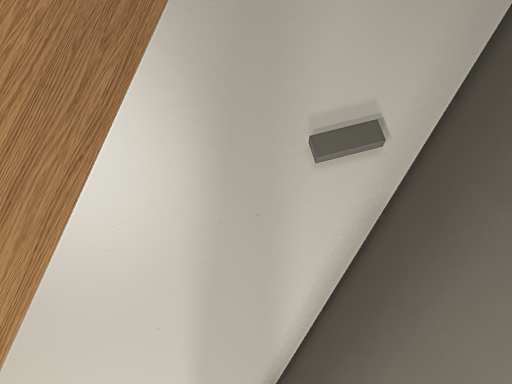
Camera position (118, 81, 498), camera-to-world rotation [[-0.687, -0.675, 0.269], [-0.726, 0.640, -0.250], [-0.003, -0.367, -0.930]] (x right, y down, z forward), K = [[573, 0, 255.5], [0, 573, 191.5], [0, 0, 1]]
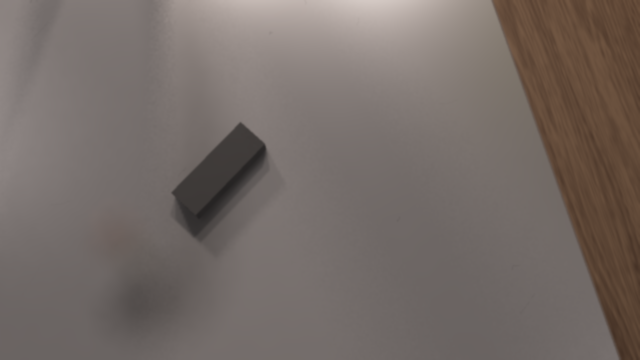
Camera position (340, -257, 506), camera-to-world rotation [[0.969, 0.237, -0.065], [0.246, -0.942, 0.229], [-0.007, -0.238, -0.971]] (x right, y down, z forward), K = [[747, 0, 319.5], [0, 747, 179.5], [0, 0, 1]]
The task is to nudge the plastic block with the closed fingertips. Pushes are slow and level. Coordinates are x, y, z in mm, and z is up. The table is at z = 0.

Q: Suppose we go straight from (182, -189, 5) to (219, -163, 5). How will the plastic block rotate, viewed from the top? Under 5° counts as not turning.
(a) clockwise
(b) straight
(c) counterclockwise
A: c
